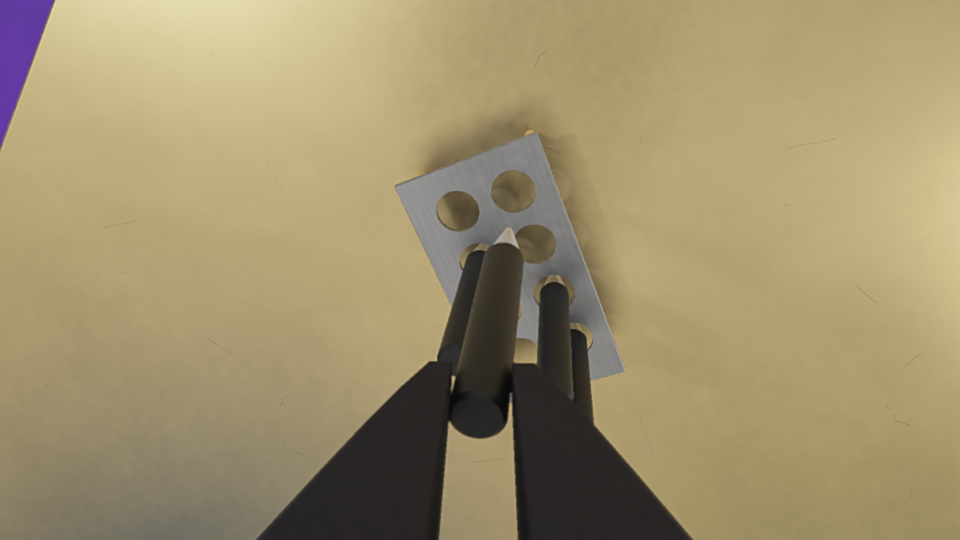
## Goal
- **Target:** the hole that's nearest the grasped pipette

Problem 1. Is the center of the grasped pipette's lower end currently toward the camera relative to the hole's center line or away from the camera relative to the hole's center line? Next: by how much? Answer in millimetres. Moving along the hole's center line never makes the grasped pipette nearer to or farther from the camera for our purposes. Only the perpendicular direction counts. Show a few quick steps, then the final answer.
Tip at (508, 230), hole at (513, 191)
Gap along the axis ≈ 43.1 mm
Pushed straight in, it lands at (515, 190)
Its miss has a component of 1.3 px toward the camera
Scale that way ≈ 2.36 px/mm
Offset = 1.3 / 2.36 = 0.6 mm
=> 0.6 mm toward
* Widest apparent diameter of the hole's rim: 45 px
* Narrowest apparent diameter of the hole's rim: 42 px
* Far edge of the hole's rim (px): (509, 212)
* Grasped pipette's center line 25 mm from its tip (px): (503, 260)
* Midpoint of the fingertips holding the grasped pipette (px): (481, 372)
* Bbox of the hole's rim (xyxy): [491, 170, 535, 212]
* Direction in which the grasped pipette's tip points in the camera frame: [0.10, -0.44, 0.89]
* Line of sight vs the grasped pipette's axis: 22 deg
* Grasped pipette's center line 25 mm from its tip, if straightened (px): (503, 260)
